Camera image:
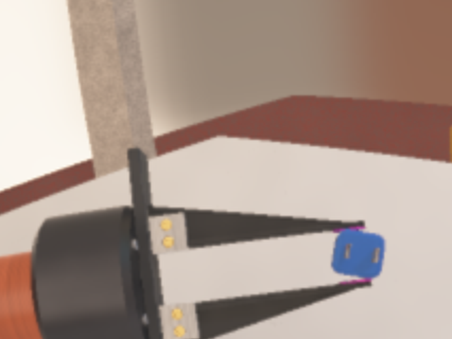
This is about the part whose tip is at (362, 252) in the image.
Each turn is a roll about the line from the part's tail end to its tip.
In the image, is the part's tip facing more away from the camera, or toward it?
toward
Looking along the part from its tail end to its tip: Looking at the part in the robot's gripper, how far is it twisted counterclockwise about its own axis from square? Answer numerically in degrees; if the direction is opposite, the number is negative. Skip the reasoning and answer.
15.9
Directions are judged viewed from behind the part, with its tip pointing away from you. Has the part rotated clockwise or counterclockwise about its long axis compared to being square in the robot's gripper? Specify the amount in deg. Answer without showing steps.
counterclockwise, 15.9°
